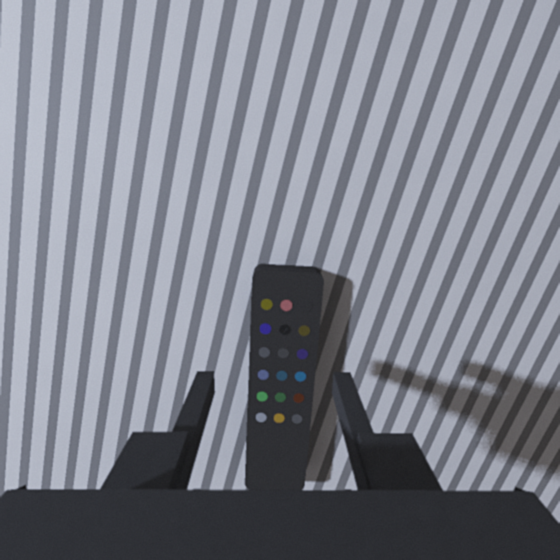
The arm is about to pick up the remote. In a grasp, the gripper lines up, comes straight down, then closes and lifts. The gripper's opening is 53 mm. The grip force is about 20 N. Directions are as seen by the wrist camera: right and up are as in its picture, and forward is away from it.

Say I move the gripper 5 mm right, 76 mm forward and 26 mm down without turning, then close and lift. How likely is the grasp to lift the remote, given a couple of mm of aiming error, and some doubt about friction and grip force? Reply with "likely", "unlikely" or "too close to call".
likely

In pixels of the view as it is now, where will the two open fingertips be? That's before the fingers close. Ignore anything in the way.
(243, 386) and (322, 387)
